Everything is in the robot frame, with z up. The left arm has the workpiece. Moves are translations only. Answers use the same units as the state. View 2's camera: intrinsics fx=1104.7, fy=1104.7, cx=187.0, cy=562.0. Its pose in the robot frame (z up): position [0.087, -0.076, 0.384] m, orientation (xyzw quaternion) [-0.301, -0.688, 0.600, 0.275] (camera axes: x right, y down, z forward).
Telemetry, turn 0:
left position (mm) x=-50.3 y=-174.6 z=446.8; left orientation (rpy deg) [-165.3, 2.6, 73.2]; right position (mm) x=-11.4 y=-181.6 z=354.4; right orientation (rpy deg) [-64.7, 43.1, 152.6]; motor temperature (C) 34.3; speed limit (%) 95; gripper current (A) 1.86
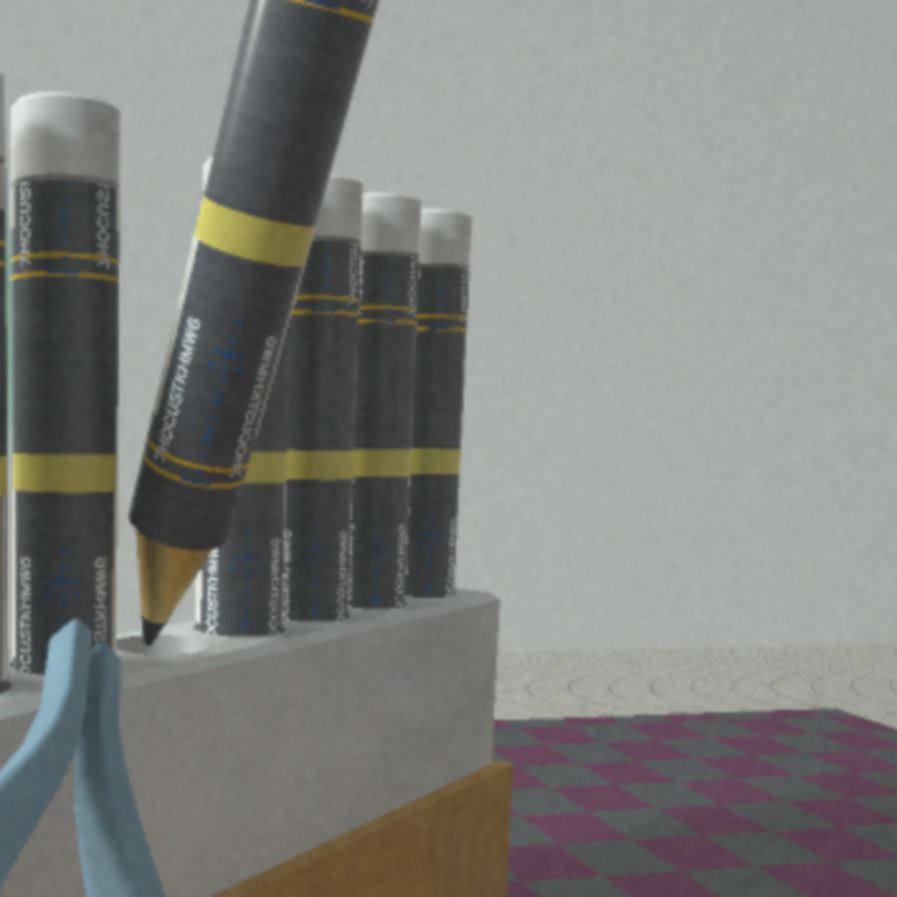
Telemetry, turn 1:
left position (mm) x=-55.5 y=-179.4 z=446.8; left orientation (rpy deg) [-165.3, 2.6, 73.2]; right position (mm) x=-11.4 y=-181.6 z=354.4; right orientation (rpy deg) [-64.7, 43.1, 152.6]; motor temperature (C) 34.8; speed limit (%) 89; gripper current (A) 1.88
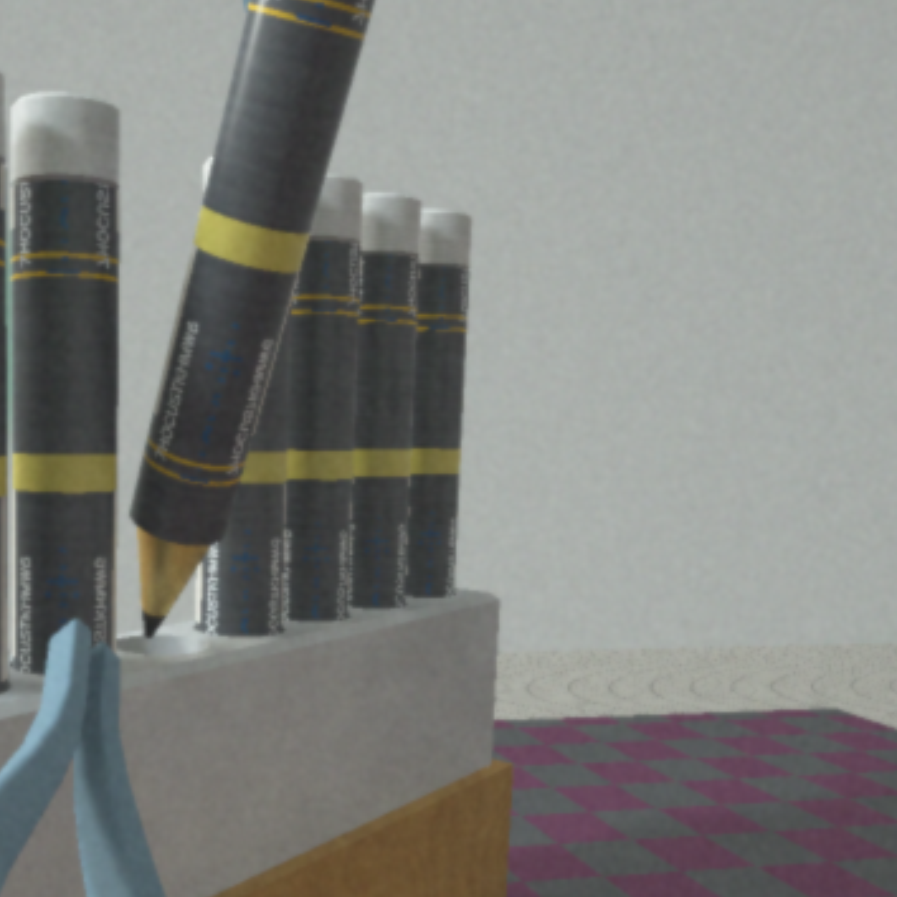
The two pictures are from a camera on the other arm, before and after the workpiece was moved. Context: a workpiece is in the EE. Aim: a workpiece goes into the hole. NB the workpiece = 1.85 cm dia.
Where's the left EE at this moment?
x=-55.5 y=-179.4 z=446.8

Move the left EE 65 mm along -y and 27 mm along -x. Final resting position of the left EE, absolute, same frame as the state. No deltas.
x=-82.5 y=-244.4 z=446.8
